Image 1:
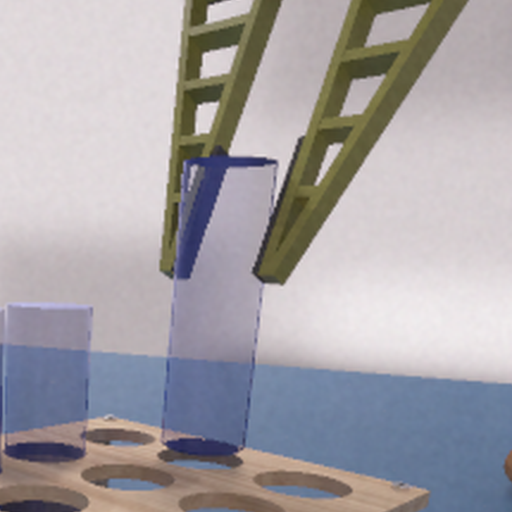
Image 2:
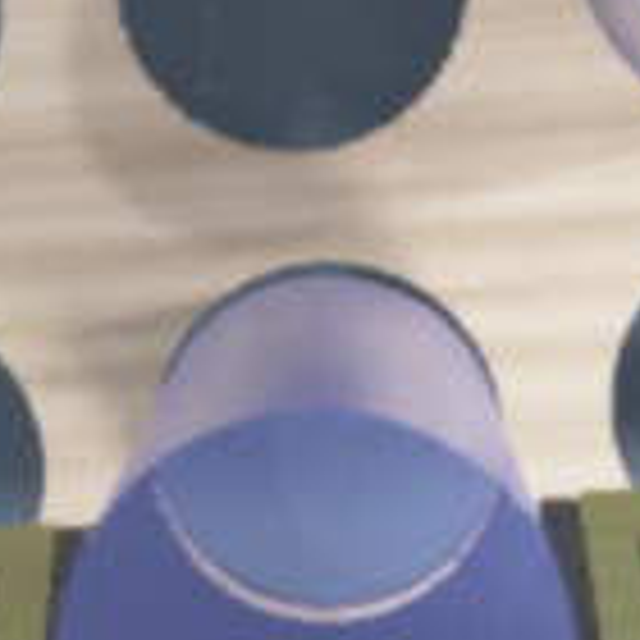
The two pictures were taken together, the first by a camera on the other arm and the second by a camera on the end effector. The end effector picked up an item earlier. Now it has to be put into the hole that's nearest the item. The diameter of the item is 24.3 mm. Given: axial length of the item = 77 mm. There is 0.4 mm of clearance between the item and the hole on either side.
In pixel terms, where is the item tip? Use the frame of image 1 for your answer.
[202, 446]
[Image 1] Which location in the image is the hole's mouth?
[200, 457]
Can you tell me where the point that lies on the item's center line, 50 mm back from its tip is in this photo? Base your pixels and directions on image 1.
[219, 270]
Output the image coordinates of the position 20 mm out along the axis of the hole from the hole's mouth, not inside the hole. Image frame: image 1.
[206, 391]
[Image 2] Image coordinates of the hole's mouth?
[328, 436]
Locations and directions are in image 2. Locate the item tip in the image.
[327, 447]
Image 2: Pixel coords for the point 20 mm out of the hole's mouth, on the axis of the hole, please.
[326, 476]
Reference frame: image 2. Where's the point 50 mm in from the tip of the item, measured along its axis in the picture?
[321, 567]
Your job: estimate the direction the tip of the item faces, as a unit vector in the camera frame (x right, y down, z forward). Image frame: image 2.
[-0.06, -0.15, 0.99]
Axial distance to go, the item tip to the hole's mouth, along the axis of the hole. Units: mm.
3.4 mm
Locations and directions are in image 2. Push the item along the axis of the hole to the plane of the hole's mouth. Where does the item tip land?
[328, 441]
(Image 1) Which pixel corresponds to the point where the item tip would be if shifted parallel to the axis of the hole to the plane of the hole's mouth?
[200, 457]
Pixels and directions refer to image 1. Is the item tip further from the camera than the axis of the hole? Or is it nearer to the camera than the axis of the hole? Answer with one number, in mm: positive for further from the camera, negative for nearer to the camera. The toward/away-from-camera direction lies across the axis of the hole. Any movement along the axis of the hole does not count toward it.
0.2
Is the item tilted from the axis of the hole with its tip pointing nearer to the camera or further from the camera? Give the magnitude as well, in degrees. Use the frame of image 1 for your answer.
0 deg
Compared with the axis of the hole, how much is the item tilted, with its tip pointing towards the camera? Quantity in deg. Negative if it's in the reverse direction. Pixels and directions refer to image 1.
0
